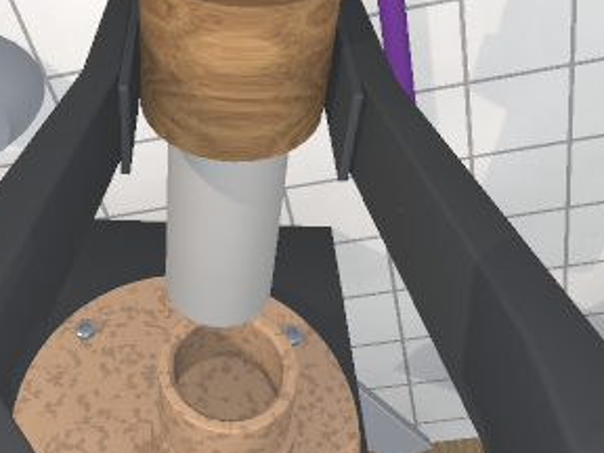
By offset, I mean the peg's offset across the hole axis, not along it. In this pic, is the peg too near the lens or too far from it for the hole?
Too far
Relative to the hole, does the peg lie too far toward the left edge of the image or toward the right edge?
It lies too far toward the left edge.
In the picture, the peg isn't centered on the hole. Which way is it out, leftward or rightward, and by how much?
Leftward, 4 mm
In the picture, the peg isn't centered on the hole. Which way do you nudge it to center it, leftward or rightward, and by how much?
Rightward, 4 mm
